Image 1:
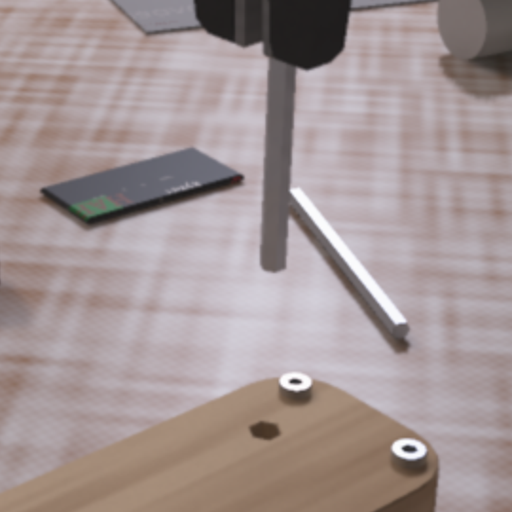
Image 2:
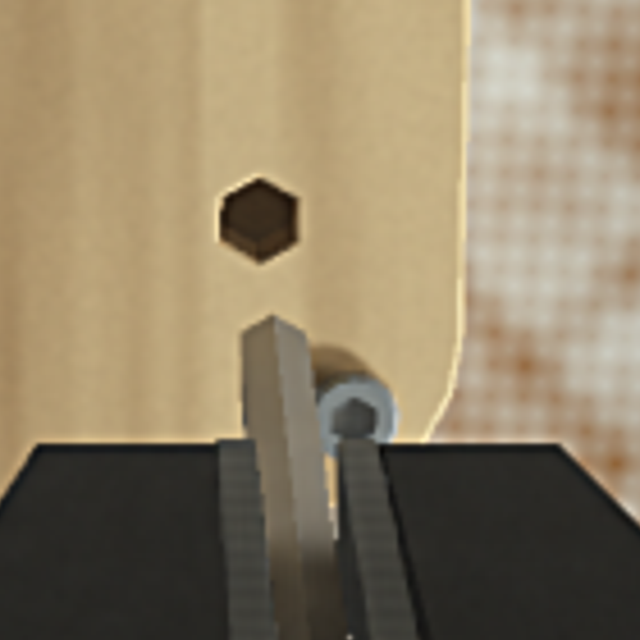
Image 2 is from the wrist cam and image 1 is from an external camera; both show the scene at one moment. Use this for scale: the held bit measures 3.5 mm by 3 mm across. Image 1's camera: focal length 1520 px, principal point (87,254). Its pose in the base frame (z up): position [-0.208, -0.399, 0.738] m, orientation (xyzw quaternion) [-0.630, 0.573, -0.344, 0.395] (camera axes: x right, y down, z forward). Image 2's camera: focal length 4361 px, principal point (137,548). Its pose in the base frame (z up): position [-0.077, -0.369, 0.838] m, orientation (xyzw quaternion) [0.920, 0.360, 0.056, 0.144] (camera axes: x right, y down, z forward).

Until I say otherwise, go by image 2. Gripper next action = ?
It's lined up and straight, so guide it straight in.
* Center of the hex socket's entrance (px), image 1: (265,430)
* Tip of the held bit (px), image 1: (272,267)
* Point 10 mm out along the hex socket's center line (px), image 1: (267,365)
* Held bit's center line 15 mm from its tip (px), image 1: (277,156)
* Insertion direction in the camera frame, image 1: [0.02, 0.89, 0.45]
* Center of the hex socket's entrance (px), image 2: (258,220)
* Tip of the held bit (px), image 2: (272,350)
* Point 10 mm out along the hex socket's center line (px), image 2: (263,269)
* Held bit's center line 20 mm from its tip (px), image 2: (287,485)
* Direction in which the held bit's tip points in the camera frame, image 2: [0.00, -0.31, 0.95]
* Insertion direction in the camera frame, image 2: [0.00, -0.31, 0.95]
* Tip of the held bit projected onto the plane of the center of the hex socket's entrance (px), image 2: (258,223)
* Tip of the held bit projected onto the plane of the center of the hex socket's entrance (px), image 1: (266,430)
